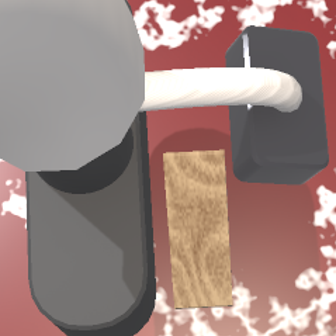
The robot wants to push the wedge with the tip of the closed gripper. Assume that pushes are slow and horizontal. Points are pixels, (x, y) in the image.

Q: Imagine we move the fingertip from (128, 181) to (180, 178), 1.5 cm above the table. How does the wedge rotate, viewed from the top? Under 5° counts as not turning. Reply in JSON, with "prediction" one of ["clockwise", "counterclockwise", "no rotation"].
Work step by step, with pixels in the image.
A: In the image, it goes mostly right.
The center of mass is at (198, 216).
The push's line passes above the center of mass.
Pushing right, above the center of mass, turns it clockwise.
Answer: {"prediction": "clockwise"}
